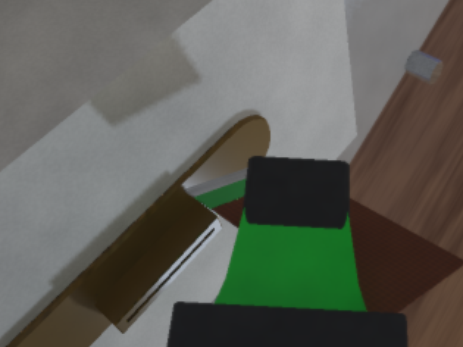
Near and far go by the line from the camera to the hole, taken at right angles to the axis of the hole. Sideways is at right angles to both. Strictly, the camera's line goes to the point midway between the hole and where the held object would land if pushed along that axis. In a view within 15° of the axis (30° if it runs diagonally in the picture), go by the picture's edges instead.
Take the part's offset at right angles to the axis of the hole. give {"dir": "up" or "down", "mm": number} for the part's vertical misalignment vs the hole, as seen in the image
{"dir": "up", "mm": 26.4}

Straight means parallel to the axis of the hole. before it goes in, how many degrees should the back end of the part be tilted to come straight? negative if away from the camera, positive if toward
-13°

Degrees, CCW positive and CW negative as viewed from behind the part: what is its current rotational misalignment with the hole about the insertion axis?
-31°

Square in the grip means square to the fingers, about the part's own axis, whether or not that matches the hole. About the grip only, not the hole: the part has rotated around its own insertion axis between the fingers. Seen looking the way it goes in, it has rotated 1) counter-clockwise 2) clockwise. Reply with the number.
2

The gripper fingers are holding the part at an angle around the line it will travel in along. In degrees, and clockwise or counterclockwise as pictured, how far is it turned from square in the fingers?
30 degrees, clockwise
